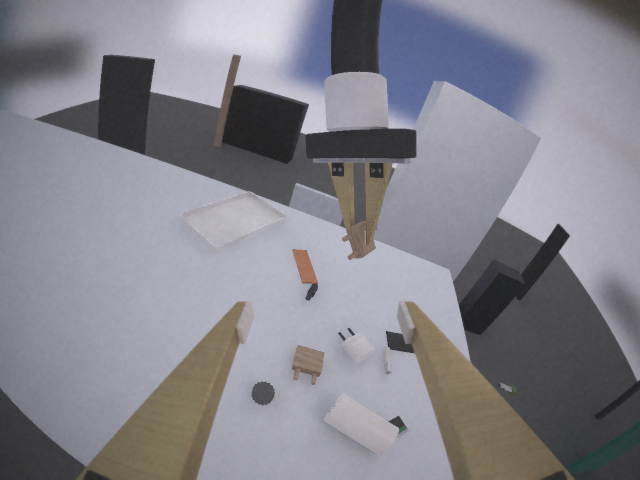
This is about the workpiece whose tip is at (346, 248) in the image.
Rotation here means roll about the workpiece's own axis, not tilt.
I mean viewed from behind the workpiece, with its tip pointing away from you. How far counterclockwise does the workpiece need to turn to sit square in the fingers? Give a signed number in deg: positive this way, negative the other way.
15
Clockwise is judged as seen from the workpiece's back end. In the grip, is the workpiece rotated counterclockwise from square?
no
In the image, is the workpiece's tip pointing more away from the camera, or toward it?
toward
